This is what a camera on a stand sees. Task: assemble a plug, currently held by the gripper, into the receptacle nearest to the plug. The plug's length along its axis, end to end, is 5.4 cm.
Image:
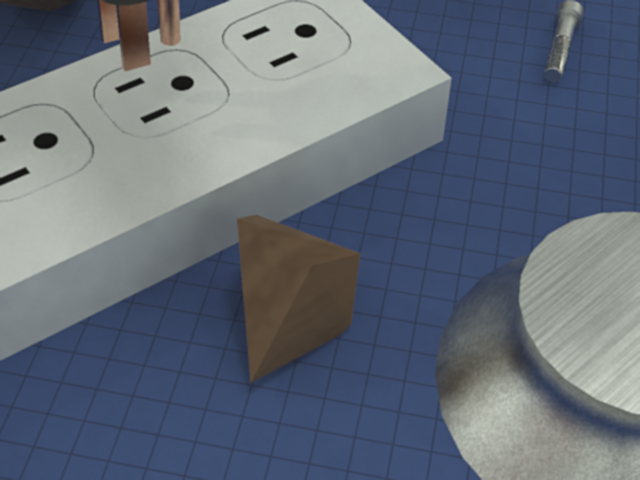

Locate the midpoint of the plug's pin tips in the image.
(147, 47)

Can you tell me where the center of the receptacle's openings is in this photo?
(161, 92)

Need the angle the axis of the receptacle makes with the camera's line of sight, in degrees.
49

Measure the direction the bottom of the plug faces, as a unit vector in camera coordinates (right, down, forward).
[-0.04, 0.73, 0.69]

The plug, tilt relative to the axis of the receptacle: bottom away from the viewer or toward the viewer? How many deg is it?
5° toward

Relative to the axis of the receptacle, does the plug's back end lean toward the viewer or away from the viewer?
away

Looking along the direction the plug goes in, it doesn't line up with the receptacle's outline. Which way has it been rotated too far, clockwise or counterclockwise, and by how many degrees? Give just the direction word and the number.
clockwise 6

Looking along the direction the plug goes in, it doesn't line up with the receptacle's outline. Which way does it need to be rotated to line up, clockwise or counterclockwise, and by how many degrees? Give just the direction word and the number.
counterclockwise 6

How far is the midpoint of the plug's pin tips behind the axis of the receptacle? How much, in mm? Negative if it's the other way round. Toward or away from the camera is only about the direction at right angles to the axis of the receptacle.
-1

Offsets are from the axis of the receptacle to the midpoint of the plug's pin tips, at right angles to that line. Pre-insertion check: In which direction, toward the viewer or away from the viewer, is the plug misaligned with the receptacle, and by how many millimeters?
Toward the viewer, 1 mm

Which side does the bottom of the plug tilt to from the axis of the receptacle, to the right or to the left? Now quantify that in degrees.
2° left

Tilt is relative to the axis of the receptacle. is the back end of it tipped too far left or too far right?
right

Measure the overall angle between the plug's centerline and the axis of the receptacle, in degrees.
6
